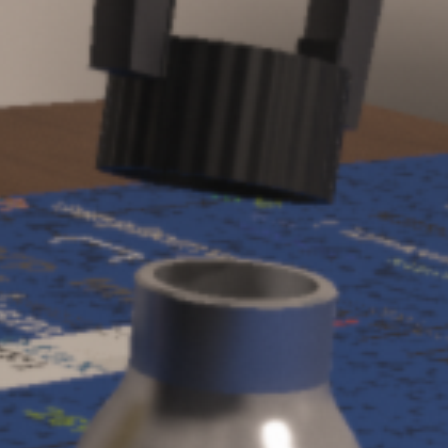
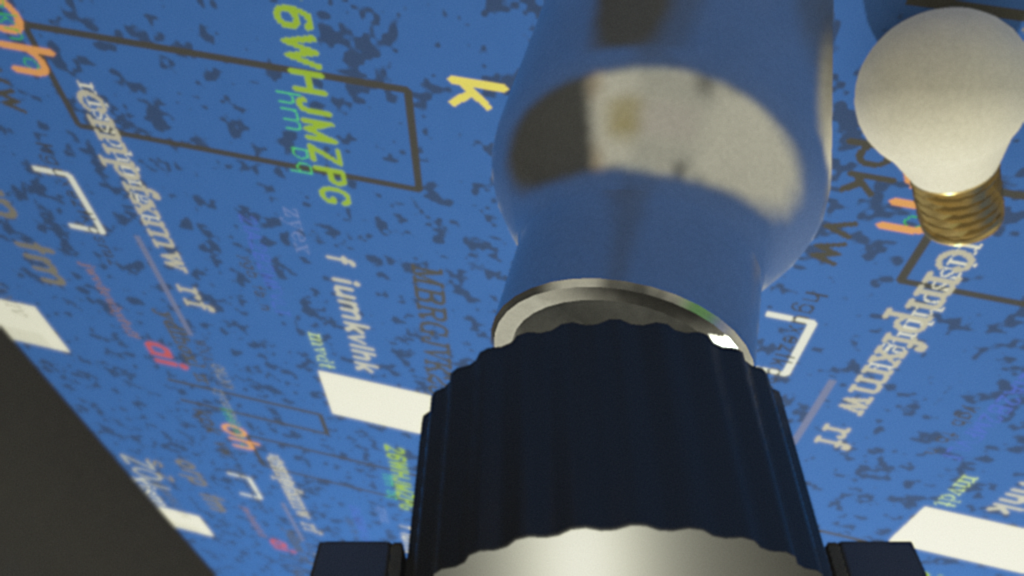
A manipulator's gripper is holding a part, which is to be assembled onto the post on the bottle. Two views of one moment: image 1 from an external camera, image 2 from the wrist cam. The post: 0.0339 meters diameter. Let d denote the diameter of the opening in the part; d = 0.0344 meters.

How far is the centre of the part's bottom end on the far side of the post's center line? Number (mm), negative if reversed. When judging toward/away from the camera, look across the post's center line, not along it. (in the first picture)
5

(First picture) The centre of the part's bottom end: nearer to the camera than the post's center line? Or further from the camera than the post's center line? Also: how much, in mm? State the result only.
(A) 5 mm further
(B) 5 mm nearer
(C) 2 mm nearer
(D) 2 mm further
A

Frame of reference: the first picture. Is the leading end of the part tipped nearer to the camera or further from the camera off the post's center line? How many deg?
nearer, 15 degrees

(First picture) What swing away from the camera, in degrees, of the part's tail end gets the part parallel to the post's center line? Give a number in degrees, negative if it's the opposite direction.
-15

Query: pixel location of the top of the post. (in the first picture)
(236, 279)

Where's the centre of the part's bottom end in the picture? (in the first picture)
(214, 186)

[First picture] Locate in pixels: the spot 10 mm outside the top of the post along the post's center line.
(240, 220)

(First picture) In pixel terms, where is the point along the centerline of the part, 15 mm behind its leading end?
(227, 95)

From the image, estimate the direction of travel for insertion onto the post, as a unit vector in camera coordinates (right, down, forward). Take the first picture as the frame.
[-0.08, 0.94, 0.34]

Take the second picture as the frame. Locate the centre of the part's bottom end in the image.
(600, 442)

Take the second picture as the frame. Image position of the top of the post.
(617, 367)

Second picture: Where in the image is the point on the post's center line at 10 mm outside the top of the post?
(603, 435)

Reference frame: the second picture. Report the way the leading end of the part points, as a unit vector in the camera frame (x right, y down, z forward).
[0.01, -0.70, 0.71]

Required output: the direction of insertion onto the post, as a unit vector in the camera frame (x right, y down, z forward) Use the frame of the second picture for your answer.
[0.24, -0.78, 0.58]

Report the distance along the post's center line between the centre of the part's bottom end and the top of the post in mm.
14 mm

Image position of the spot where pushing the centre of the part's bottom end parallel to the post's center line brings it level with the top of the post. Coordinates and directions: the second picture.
(621, 338)

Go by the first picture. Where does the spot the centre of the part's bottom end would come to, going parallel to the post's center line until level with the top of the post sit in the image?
(207, 271)

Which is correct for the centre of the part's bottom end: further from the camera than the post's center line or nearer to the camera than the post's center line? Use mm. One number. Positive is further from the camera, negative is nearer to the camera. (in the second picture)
-7

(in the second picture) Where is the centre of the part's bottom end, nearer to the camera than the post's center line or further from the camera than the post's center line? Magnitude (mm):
nearer, 7 mm

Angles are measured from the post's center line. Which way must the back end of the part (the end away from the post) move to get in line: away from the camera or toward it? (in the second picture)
Away from the camera

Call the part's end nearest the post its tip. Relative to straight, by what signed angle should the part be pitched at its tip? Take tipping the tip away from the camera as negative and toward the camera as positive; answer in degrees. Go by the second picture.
+8°
